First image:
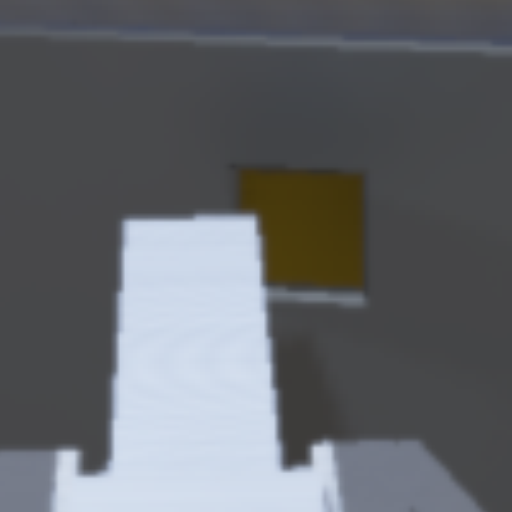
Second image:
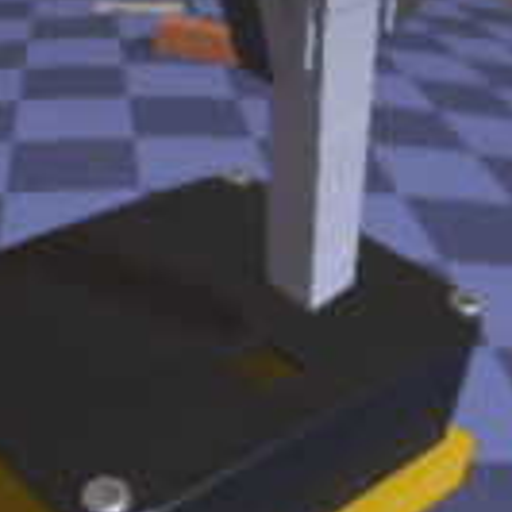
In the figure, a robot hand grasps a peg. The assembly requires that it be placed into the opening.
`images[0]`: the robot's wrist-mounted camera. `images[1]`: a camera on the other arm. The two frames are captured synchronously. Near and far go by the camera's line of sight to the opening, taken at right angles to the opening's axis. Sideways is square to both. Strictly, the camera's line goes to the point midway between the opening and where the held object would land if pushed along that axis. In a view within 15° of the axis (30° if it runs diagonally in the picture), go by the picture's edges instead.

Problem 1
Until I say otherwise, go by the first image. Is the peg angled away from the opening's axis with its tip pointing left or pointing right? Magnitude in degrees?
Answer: Left, 10°
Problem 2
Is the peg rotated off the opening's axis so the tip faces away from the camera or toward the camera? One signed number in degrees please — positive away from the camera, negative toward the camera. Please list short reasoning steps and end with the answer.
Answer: Tip at (191, 280)
30 mm back along its center line: (194, 446)
If it were straight, that would be at (68, 496)
The difference has a component of 93.8 px toward the camera
At about 14.8 px/mm, that's 93.8 / 14.8 = 6.3 mm
Its back end leans asin(6.3 / 30) = 12° that way, so its tip points away from the camera
=> 12
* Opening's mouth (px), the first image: (298, 235)
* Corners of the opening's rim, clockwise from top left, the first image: (235, 171), (362, 178), (361, 298), (238, 290)
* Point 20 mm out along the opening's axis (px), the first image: (236, 358)
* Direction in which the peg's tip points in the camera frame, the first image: [0.04, -0.49, 0.87]
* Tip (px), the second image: (310, 281)
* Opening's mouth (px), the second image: (265, 362)
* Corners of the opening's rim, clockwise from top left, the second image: (222, 358), (265, 337), (307, 366), (265, 388)
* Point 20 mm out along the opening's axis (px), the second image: (279, 248)
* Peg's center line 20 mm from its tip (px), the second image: (315, 174)
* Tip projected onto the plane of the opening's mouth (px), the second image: (297, 360)
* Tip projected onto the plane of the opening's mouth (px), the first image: (239, 197)
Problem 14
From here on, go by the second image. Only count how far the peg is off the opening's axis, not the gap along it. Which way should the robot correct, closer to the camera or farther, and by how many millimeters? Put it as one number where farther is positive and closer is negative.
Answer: -1.6 mm
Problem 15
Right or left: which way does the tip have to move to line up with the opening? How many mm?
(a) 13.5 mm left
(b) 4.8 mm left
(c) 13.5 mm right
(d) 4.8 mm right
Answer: b
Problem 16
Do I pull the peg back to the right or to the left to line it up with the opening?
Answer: left
